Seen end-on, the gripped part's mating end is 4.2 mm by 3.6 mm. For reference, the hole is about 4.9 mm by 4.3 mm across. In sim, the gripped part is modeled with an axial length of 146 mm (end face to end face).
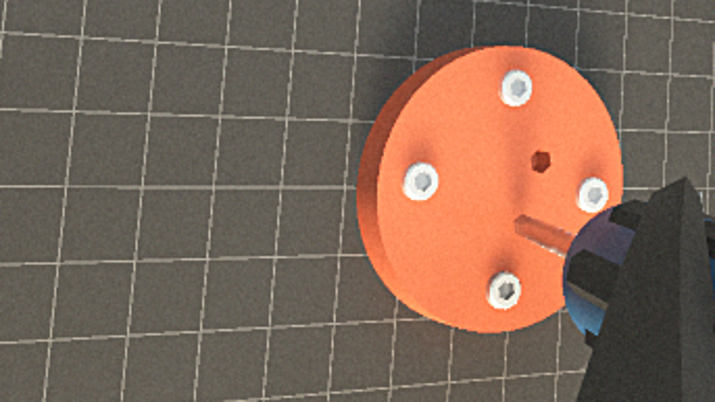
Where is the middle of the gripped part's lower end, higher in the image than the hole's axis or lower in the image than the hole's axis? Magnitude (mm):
12.1 mm lower
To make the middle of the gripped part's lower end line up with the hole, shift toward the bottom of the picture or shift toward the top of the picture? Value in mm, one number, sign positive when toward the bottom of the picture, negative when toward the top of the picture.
-12.1
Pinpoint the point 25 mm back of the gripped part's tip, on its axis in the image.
[553, 238]
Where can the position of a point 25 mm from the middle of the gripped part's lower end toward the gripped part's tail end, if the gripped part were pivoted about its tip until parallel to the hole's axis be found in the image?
[598, 237]
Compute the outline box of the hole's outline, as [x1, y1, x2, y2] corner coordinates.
[530, 148, 550, 173]
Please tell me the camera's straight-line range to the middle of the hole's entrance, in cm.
28.9 cm
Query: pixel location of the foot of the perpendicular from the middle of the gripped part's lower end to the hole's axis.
[545, 161]
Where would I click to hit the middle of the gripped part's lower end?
[523, 224]
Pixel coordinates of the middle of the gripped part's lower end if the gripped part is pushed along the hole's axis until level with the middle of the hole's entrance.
[518, 223]
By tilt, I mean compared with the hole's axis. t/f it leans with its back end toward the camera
true
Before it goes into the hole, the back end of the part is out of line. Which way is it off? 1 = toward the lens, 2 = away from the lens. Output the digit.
1
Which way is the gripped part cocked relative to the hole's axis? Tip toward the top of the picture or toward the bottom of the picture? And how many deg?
3° up
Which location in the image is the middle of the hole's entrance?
[540, 161]
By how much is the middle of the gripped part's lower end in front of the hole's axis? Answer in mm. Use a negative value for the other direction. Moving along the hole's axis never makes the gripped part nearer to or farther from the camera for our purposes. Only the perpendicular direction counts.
2.7
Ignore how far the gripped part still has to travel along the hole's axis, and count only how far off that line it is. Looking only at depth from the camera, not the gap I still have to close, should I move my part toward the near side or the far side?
Toward the far side.
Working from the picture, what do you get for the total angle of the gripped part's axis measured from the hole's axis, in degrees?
19
